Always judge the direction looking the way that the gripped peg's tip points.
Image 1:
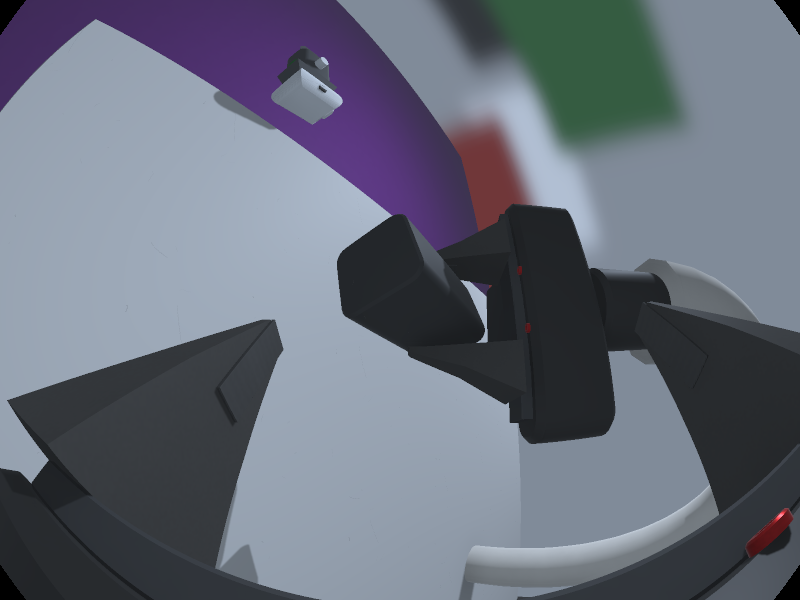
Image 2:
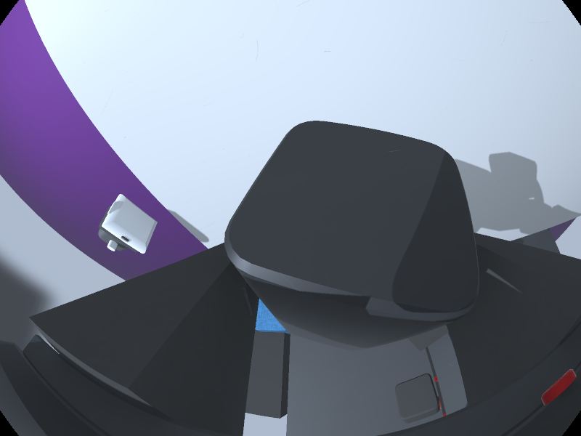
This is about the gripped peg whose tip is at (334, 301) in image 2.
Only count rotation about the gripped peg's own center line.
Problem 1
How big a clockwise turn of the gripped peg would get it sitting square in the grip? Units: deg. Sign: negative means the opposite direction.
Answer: -19
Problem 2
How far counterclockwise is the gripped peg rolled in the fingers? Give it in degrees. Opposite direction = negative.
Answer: -19
